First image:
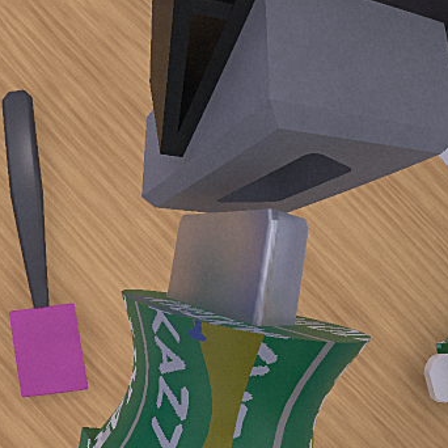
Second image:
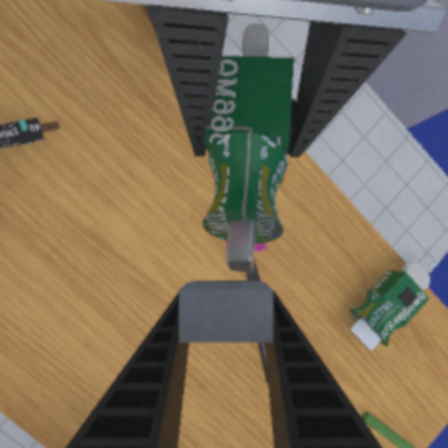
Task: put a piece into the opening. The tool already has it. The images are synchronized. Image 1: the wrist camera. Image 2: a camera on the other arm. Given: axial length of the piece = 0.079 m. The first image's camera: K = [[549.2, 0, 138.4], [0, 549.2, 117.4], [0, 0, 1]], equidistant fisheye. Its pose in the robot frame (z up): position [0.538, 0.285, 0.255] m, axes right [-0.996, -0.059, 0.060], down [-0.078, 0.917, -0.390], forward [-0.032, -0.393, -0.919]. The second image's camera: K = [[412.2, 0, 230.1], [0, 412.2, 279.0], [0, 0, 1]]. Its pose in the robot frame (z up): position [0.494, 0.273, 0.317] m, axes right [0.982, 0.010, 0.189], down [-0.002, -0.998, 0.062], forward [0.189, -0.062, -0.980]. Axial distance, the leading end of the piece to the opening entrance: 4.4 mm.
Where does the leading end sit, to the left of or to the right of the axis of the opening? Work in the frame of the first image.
Left
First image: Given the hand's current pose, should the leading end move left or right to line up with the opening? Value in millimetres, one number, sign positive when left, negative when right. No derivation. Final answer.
-5.1
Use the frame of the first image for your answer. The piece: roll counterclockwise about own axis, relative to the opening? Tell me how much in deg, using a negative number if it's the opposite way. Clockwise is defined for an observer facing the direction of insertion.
-4
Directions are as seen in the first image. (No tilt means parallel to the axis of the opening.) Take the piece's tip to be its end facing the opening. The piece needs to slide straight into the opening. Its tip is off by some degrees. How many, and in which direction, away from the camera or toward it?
5 degrees, toward the camera.
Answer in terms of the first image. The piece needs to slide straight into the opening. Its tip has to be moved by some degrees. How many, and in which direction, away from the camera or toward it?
5 degrees, away from the camera.
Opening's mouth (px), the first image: [283, 184]
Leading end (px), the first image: [244, 217]
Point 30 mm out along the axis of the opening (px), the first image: [277, 416]
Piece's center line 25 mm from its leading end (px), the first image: [213, 406]
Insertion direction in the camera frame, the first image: [0.06, -0.94, 0.35]
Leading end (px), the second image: [240, 267]
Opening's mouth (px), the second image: [225, 281]
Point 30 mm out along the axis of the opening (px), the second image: [225, 185]
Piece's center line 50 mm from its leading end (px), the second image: [251, 119]
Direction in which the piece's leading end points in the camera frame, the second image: [-0.08, 0.99, -0.12]
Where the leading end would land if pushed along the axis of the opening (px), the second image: [240, 280]
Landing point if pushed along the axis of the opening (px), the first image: [245, 184]
